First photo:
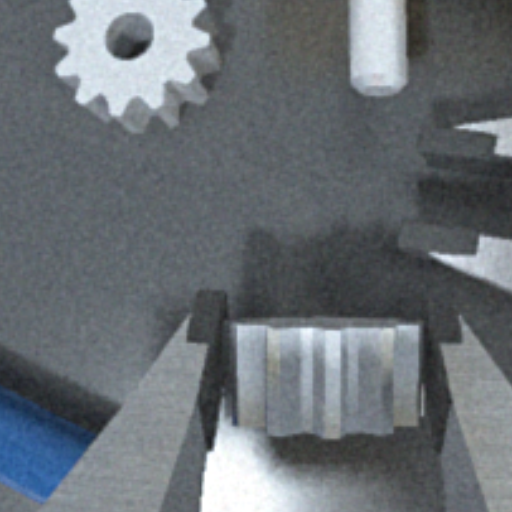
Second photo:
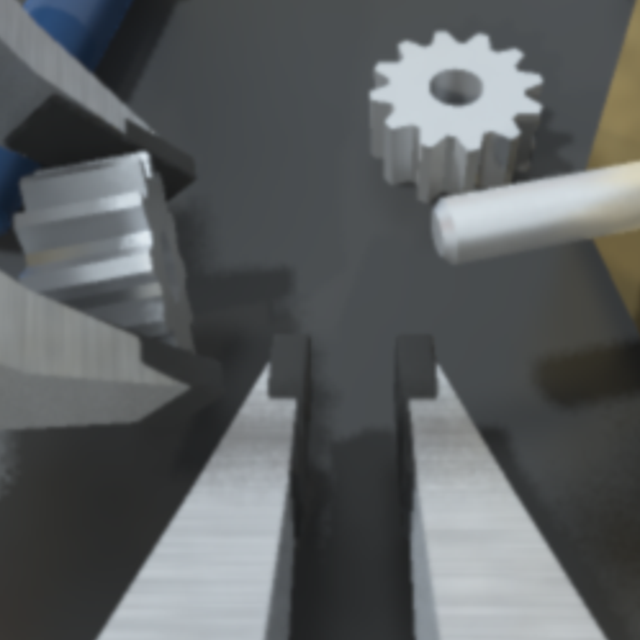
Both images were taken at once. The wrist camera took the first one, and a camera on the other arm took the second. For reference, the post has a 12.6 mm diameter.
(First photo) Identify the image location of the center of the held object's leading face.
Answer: (324, 322)
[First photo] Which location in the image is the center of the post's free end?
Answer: (378, 90)
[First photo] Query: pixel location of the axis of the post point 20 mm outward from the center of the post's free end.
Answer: (379, 180)
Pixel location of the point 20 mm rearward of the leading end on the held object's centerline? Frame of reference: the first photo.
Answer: (324, 409)
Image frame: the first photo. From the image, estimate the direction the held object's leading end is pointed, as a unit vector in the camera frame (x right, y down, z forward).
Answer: [0.00, -1.00, 0.07]
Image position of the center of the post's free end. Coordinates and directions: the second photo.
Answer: (437, 233)
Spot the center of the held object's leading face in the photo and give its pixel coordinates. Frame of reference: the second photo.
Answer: (170, 265)
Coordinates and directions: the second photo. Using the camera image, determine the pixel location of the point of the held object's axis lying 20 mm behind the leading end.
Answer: (67, 285)
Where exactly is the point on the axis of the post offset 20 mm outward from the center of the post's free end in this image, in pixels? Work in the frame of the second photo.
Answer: (331, 253)
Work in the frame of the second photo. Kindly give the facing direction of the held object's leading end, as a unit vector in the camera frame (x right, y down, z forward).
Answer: [0.98, -0.19, 0.09]
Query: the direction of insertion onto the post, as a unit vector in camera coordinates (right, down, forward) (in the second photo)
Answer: [0.98, -0.19, 0.10]
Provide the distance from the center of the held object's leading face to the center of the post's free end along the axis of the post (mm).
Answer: 50.6 mm
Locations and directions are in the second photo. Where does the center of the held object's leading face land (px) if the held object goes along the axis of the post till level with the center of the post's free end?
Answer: (419, 219)
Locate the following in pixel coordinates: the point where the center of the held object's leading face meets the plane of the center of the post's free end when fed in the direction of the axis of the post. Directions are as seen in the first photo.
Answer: (325, 102)
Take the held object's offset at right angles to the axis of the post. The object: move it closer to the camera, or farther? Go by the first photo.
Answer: Closer
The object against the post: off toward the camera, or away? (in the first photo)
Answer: away
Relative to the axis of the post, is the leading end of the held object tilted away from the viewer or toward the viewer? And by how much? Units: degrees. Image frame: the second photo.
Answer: Toward, 1°
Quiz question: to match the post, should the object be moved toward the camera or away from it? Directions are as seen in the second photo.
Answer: Toward it
